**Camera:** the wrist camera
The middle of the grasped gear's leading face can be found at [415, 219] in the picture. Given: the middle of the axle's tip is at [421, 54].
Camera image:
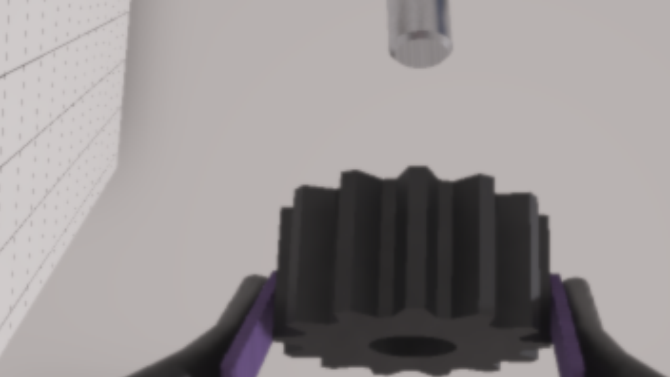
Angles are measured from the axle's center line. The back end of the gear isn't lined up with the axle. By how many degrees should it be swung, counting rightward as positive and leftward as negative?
+4°

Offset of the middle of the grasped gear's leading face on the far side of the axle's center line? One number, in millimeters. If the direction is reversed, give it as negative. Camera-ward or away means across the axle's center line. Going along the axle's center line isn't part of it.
3.3

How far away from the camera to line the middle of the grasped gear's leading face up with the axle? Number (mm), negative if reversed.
-3.3

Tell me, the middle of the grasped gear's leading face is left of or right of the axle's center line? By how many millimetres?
left, 1.9 mm

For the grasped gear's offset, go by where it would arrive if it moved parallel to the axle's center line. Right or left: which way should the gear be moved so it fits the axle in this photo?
right

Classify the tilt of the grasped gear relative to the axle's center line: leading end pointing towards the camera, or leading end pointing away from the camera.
towards
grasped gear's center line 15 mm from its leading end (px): [412, 334]
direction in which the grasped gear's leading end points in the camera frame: [0.01, -0.95, 0.30]
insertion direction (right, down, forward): [-0.07, -0.93, 0.35]
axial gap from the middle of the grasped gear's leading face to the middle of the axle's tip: 22.2 mm
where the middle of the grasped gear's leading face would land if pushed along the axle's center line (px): [407, 68]
